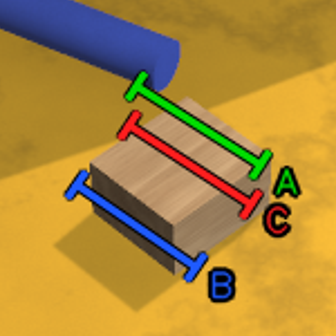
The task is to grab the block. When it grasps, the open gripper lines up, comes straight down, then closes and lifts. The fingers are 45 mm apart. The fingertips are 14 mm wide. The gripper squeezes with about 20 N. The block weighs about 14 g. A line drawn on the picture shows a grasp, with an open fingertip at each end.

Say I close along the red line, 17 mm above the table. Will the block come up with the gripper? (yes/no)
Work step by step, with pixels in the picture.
Open fingertips: (129, 125) and (251, 204)
Way in: clear.
The fingers overlap it by 3 mm from their tips.
Width at the pads: 33 mm
Once gripped, the pads press on it head-on.
Weight: about 14 g
Center of mass: (180, 184), 2 mm horizontally from the middle of where it's gripped
The pads can hold that.
Answer: yes
